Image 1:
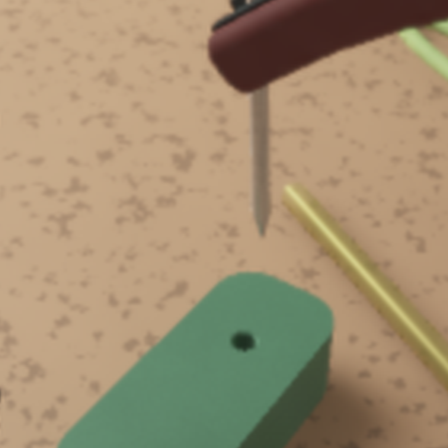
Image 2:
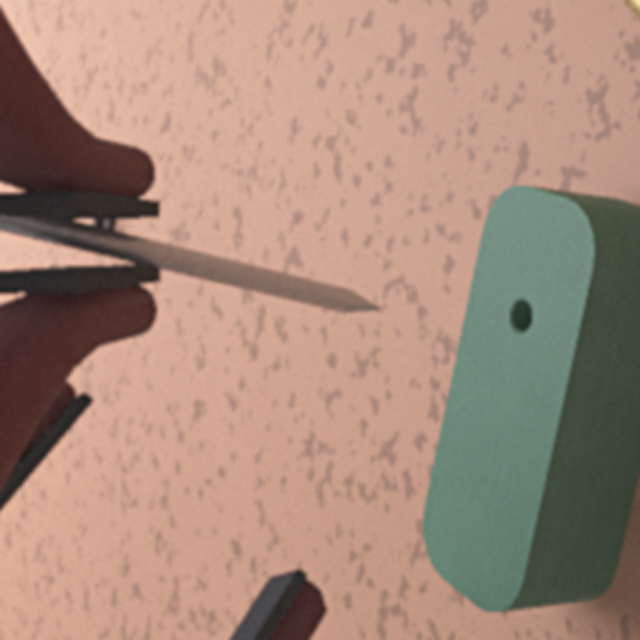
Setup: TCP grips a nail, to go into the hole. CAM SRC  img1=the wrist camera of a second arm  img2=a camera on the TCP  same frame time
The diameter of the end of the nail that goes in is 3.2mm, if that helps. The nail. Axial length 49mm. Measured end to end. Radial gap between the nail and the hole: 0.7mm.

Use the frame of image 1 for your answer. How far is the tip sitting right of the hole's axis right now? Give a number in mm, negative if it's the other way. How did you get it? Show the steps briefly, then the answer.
Tip at [262, 238], hole at [244, 341]
Gap along the axis ≈ 25.5 mm
Pushed straight in, it lands at [257, 344]
Its miss has a component of 13.4 px right
Scale that way ≈ 5.46 px/mm
Offset = 13.4 / 5.46 = 2.5 mm
Answer: 2.5

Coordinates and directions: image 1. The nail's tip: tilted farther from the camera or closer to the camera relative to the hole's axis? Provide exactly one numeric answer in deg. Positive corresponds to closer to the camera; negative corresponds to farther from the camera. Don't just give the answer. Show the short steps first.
Tip at [262, 238]
20 mm back along its center line: [259, 125]
If it were straight, that would be at [266, 137]
The difference has a component of 13.8 px farther from the camera
At about 3.66 px/mm, that's 13.8 / 3.66 = 3.8 mm
Its tail end leans asin(3.8 / 20) = 11° that way, so its tip points closer to the camera
Answer: 11

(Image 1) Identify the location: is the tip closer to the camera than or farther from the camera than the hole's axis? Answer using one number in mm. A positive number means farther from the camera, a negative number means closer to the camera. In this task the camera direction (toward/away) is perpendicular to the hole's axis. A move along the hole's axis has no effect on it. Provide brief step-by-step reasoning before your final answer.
Image 1: tip at [262, 238], hole at [244, 341]
Image 2: tip at [379, 309], hole at [521, 316]
Let g be the gap along the axis, d the offset away from image 1's camera, and s the offset to the right in image 1
s ≈ 2.4 mm
In image 1 it looks 17.0 mm out along the axis: 0.69 g + 0.72 d - 0.01 s = 17.0
In image 2 it looks 0.1 mm across the axis (down is positive): -0.96 d - 0.29 s = 0.1
Solving: g = 25.5 mm, d = -0.8 mm
Answer: -0.8

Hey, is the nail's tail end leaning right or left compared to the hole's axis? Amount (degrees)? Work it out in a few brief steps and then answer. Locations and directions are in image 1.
Tip at [262, 238]
20 mm back along its center line: [259, 125]
If it were straight, that would be at [266, 137]
The difference has a component of 7.5 px left
At about 6.52 px/mm, that's 7.5 / 6.52 = 1.2 mm
Its tail end leans asin(1.2 / 20) = 3° that way, so its tip points right
Answer: 3 deg left
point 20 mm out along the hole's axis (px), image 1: [246, 259]
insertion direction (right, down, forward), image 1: [-0.03, 0.75, 0.66]
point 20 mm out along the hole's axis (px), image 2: [404, 309]
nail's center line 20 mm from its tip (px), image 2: [232, 273]
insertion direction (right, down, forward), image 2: [0.79, 0.08, 0.61]
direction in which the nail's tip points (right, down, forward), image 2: [0.83, 0.24, 0.50]
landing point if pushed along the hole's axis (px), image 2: [532, 317]

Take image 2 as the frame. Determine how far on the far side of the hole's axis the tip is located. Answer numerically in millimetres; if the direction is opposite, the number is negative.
-2.6
